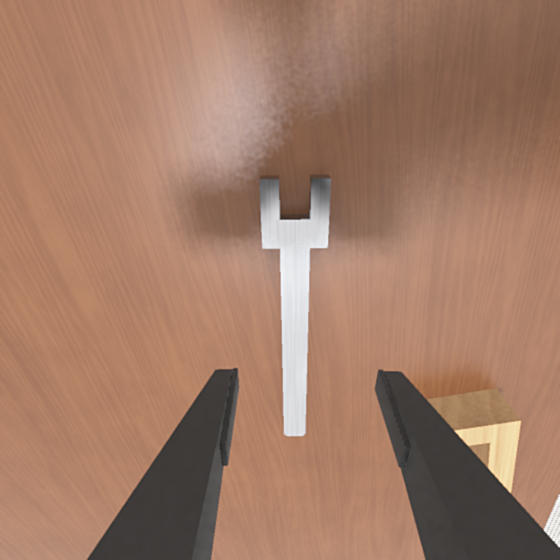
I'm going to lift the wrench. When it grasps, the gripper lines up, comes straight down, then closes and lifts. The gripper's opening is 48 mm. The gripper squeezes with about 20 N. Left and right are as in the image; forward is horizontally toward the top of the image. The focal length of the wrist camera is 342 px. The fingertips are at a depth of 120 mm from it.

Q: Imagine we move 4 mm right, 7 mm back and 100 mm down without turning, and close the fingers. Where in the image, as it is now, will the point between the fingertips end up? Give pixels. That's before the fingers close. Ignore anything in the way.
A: [302, 268]

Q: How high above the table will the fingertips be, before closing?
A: 5 mm

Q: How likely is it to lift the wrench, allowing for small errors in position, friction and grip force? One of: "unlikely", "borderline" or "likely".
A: likely
